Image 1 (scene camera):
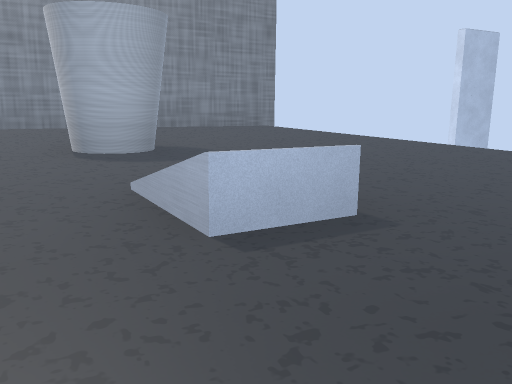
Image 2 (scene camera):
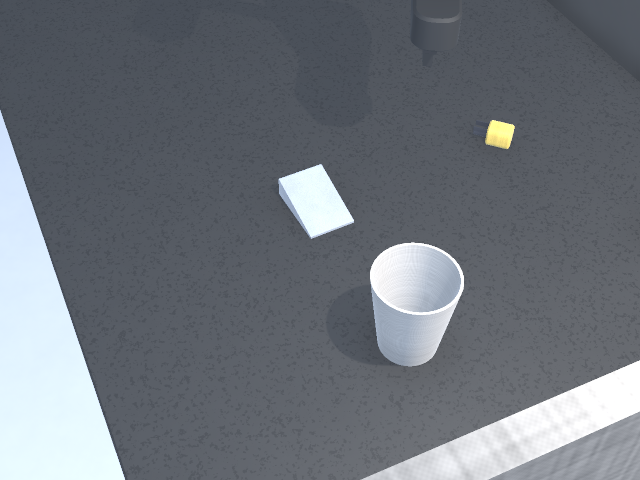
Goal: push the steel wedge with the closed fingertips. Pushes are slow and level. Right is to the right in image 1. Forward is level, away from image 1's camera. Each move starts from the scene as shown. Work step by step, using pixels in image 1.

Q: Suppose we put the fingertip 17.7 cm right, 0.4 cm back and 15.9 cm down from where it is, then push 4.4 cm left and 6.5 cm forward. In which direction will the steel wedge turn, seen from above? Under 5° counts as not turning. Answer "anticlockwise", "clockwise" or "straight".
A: Center of mass: (244, 183)
Path: (472, 228) to (279, 181)
Looking along the push, its line passes 1.6 cm right of the center of mass.
Pushing on the right turns it counterclockwise.
Answer: anticlockwise

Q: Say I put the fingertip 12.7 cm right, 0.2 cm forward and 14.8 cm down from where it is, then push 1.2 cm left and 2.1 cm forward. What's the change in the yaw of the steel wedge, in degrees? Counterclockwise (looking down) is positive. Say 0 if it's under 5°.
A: Center of mass: (244, 183)
Path: (267, 178) to (224, 166)
Looking along the push, its line passes 1.9 cm left of the center of mass.
Pushing on the left turns it clockwise.
Answer: -14
